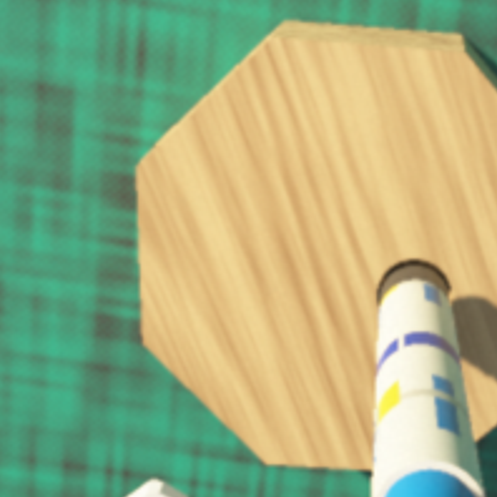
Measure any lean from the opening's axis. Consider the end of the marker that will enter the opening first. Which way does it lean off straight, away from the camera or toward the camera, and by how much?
Away from the camera, 4°
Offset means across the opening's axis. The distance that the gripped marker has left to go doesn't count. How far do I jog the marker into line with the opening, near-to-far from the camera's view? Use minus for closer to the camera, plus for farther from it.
+1.7 mm
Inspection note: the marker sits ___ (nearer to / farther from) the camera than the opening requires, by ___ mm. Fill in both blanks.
Nearer to, 1.7 mm
